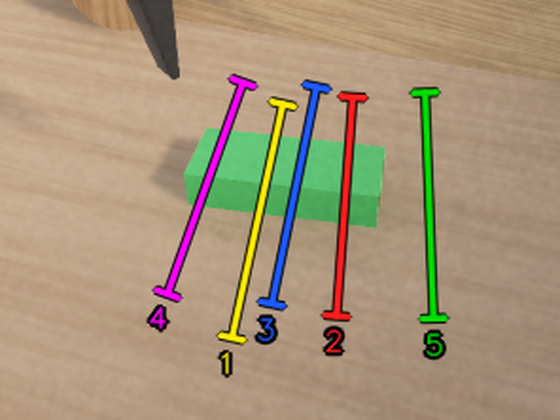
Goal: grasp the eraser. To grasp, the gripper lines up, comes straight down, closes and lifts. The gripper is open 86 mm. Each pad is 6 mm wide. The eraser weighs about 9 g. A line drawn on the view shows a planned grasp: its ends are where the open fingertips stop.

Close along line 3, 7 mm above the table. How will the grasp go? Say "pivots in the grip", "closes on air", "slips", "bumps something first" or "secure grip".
secure grip
